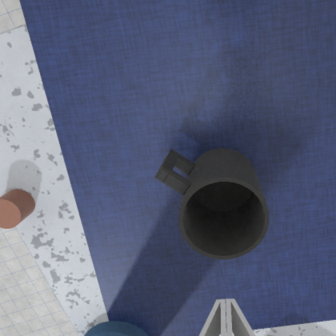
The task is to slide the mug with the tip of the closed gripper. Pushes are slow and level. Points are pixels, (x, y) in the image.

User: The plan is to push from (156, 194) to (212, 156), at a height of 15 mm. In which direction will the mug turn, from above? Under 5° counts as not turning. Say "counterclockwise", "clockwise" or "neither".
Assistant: clockwise
